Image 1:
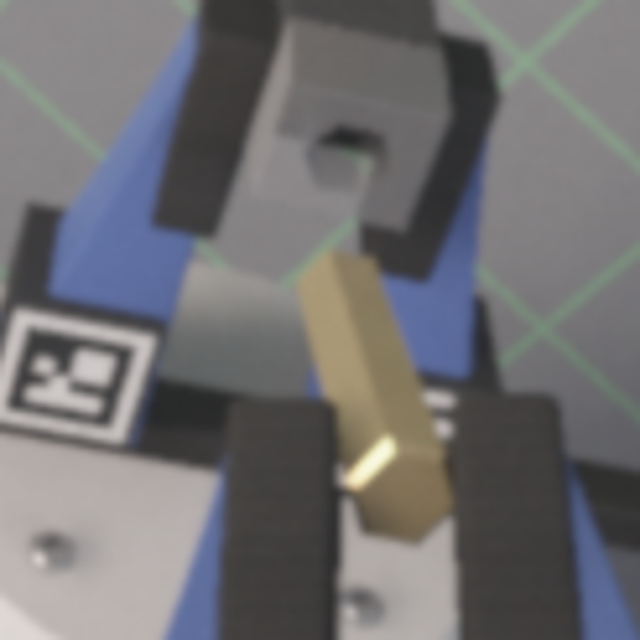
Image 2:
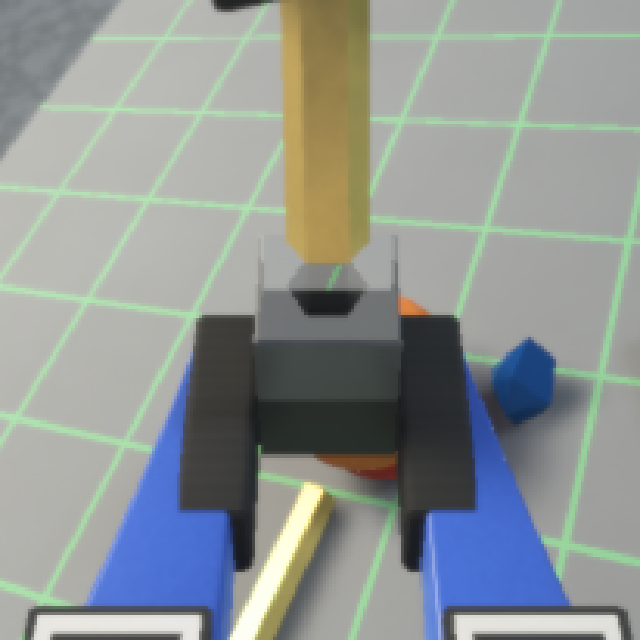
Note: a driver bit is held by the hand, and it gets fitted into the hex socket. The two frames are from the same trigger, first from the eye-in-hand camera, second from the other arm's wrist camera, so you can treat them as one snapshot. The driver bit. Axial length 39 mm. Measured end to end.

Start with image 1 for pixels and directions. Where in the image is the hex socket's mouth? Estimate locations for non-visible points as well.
[349, 160]
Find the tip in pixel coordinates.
[339, 289]
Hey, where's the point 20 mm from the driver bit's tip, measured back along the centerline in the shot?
[368, 382]
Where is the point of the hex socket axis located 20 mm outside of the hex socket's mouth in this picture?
[356, 305]
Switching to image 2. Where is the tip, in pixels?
[327, 246]
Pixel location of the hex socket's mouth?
[327, 285]
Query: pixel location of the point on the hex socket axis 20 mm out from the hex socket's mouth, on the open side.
[327, 167]
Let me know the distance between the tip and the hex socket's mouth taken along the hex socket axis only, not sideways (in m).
0.0131
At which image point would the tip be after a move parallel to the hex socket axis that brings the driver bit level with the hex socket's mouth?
[327, 321]
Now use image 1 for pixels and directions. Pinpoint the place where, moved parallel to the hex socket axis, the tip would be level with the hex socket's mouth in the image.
[335, 196]
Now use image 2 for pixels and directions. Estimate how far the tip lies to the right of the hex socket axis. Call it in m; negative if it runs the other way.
0.0000
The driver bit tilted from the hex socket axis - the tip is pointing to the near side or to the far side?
Near side
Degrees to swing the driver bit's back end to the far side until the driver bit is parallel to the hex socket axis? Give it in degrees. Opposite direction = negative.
-21.4
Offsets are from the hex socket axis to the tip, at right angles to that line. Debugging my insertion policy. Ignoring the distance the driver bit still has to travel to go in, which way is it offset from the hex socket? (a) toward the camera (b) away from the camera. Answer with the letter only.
a
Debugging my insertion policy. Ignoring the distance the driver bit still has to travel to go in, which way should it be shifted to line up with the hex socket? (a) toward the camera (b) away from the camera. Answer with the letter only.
b
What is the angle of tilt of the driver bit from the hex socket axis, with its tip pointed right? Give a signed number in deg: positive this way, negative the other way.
0.6
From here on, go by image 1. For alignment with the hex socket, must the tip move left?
No
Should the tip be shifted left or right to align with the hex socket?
Right
